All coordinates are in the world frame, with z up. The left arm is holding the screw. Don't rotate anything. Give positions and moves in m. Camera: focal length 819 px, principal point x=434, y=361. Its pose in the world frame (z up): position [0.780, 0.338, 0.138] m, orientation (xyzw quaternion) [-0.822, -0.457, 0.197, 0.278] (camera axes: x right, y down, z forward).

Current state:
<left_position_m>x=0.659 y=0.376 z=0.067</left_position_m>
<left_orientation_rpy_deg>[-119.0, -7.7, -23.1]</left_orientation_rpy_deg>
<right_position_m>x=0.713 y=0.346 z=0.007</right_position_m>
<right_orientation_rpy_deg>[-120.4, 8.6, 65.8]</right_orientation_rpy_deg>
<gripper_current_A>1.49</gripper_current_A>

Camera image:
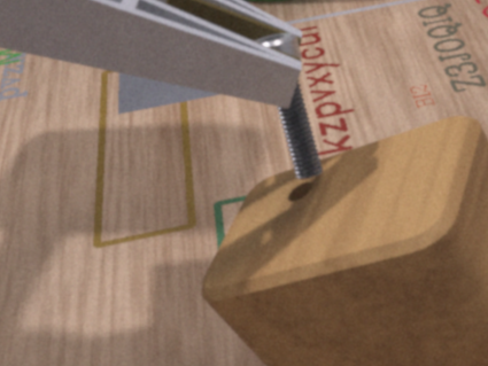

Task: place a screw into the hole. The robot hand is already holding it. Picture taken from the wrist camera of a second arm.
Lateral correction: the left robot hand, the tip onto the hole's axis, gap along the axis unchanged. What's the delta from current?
x=-0.001 y=-0.003 z=-0.001
